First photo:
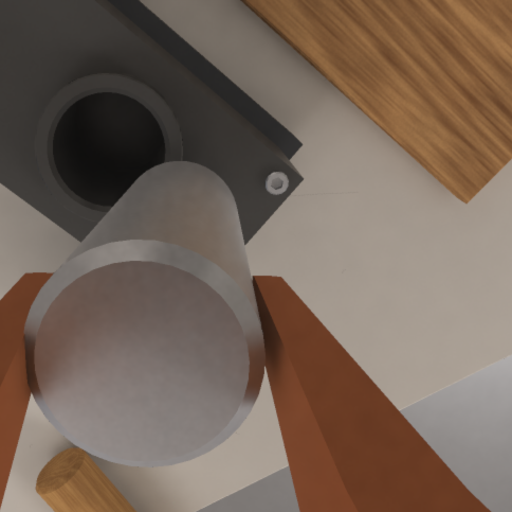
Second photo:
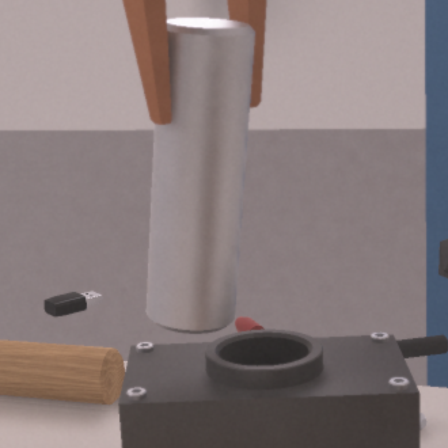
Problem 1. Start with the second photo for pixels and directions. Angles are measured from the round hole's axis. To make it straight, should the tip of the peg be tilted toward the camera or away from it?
The tip should be tilted 3° toward the camera.

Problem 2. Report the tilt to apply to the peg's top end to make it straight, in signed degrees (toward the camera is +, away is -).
-3°

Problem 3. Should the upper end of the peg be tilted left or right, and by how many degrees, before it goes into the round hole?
Left, 6 degrees

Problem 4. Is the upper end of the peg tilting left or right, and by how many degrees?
Right, 6 degrees

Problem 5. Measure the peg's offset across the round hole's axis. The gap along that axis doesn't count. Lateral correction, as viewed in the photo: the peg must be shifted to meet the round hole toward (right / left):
Right

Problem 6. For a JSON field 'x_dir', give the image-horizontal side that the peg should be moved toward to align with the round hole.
right
